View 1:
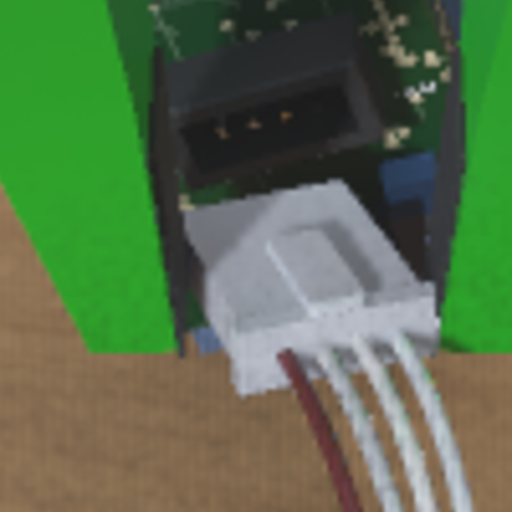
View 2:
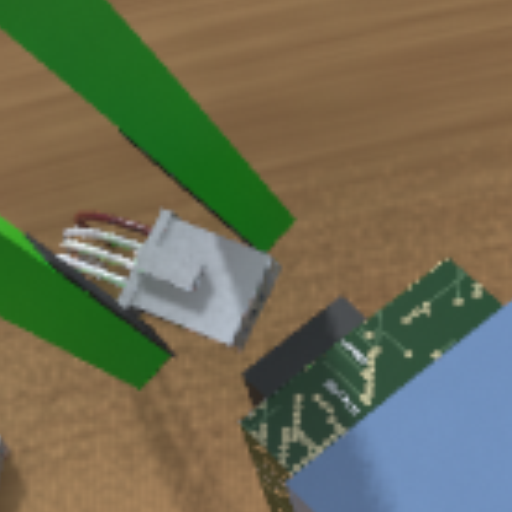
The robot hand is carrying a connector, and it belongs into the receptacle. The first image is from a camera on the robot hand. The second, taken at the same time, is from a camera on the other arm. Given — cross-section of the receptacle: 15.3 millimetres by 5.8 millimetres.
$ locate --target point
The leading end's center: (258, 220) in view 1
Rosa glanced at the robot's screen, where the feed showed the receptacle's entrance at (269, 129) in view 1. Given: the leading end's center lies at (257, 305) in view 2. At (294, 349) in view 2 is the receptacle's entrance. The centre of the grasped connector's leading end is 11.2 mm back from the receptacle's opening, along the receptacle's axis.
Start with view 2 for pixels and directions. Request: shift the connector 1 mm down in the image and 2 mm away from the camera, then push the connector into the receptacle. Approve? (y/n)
No. That move goes the wrong way. Swing the connector's tail end 19 deg up in the image and 6 deg away from the camera, pivoting on its leading end. Twist it 19 deg counterclockwise, as seen from its tail end. Shift the connector 1 mm down in the image and 2 mm toward the camera. Then push it straight in.
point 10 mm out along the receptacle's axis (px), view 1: (268, 192)
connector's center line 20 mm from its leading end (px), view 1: (338, 340)
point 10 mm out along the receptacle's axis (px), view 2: (252, 309)
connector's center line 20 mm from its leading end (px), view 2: (149, 262)
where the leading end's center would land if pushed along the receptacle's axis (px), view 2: (304, 349)
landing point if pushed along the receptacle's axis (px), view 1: (260, 148)
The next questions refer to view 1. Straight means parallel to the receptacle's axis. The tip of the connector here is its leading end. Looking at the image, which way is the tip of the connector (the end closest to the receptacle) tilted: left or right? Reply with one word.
left
